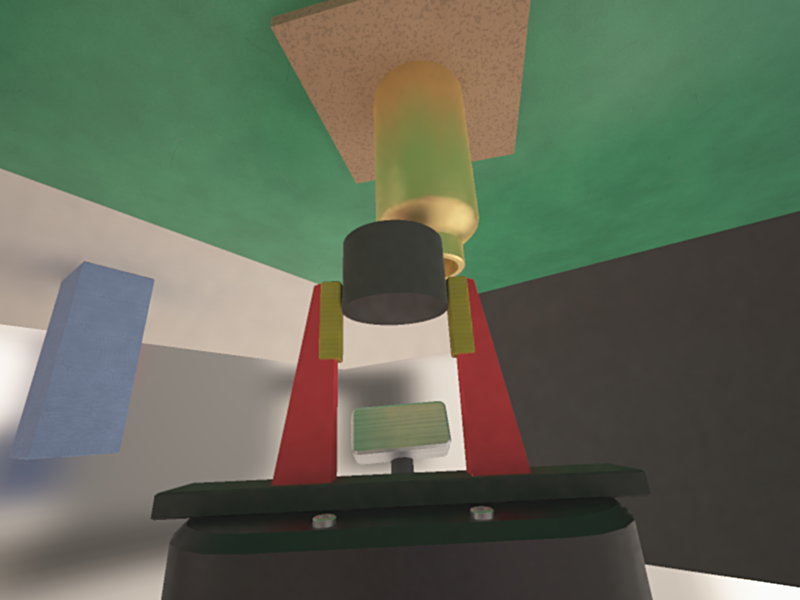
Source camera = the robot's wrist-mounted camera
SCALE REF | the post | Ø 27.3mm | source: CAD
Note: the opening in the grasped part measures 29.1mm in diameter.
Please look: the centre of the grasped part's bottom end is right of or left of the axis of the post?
Left

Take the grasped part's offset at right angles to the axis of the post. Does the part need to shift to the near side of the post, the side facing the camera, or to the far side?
far

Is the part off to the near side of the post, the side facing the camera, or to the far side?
near

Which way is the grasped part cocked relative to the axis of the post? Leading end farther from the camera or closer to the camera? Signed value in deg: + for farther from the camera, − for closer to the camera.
0

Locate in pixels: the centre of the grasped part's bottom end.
(392, 246)

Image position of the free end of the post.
(430, 269)

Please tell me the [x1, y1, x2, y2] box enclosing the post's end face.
[398, 254, 463, 282]

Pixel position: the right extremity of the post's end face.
(463, 267)

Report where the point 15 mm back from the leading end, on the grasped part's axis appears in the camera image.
(394, 286)

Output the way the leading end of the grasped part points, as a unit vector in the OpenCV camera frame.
[-0.04, -0.94, 0.33]

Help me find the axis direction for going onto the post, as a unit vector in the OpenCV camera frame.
[-0.04, -0.94, 0.33]

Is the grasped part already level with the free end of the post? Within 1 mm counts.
Yes

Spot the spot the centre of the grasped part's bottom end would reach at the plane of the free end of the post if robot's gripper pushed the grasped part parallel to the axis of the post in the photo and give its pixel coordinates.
(392, 245)
